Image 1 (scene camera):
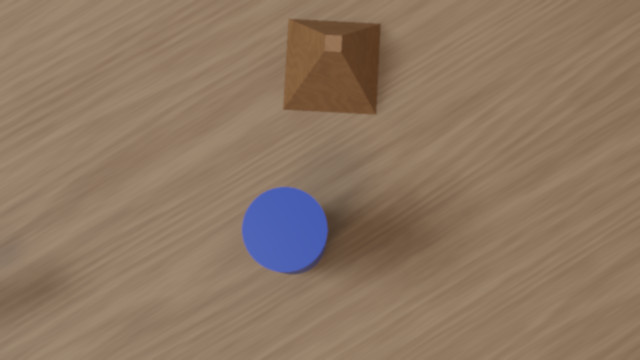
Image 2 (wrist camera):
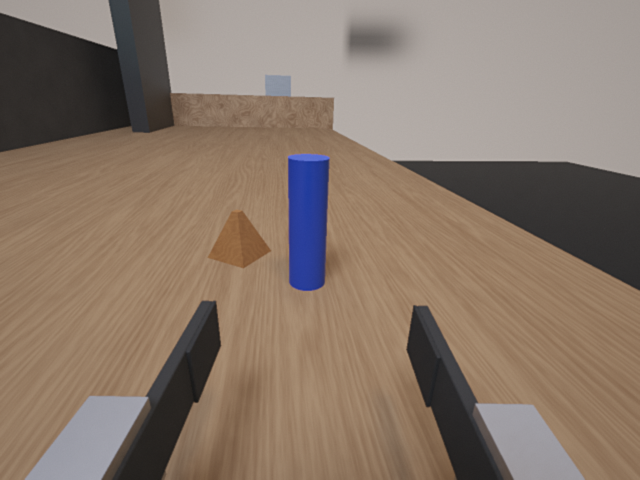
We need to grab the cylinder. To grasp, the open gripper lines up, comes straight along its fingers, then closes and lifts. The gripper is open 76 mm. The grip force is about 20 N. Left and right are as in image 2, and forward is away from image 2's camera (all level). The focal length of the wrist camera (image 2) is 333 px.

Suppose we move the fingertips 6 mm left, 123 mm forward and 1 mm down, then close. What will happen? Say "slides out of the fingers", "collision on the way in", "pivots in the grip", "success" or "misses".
success

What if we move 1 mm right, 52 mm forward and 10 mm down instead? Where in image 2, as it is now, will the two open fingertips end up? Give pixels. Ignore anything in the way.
[249, 279] and [385, 282]

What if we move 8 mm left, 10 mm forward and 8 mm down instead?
[208, 323] and [382, 327]
